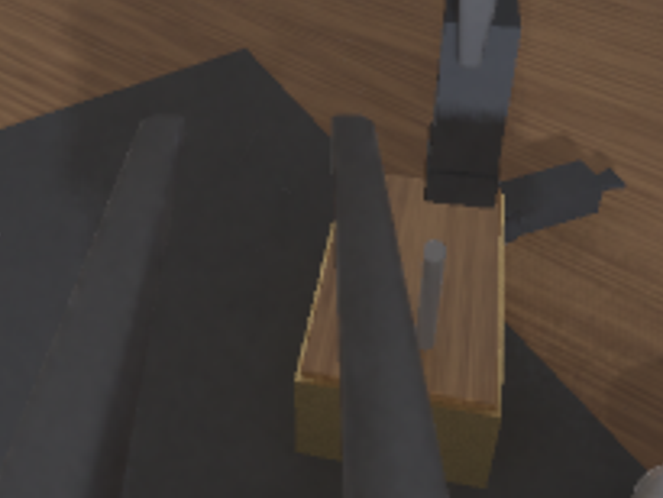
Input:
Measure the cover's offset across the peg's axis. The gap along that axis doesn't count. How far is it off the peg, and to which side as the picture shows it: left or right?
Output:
3.8 mm to the right
